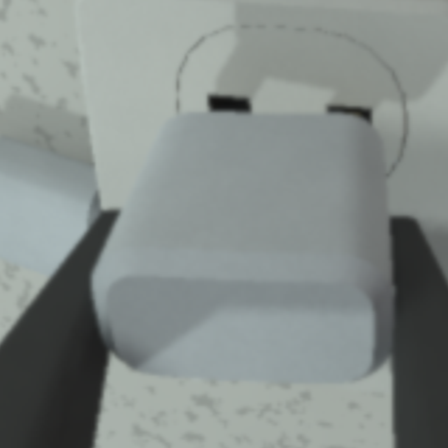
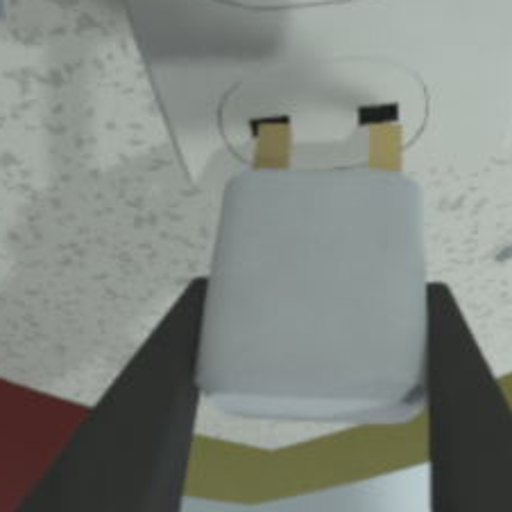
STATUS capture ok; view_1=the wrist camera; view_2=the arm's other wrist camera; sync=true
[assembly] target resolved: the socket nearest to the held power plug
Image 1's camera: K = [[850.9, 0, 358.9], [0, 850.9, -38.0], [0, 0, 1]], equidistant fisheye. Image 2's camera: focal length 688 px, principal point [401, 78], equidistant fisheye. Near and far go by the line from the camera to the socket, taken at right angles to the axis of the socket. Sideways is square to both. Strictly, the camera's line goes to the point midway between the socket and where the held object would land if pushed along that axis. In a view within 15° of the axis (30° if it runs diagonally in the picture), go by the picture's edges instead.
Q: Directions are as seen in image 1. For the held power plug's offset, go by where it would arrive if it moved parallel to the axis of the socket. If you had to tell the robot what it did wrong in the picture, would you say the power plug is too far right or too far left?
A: I'd say it's too far left.
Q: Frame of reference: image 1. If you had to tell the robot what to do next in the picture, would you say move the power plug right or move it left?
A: I'd say move it right.
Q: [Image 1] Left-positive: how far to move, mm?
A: -0.9 mm
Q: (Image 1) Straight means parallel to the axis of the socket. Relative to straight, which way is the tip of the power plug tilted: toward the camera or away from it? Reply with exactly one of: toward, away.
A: away
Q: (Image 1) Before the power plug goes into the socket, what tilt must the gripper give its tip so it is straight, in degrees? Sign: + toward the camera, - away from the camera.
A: +6°
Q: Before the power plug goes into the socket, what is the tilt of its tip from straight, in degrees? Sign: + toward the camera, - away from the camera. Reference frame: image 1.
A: -6°
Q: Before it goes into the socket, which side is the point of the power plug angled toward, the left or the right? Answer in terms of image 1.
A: It's angled toward the left.
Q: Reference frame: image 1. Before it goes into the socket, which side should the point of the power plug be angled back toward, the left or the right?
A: It should be angled back toward the right.
